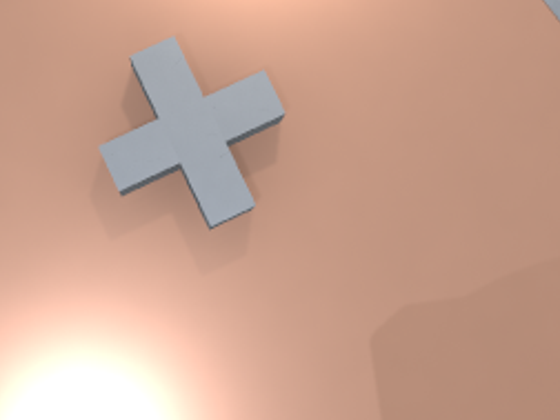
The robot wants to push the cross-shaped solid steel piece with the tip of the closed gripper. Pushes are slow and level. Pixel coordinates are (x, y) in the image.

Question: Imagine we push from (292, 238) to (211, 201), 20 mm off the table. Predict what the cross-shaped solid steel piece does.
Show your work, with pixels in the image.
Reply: In the image, it goes mostly left.
The center of mass is at (191, 134).
The push's line passes below the center of mass.
Pushing left, below the center of mass, turns it clockwise.
Answer: It slides, and turns clockwise by about 15° (seen from above).
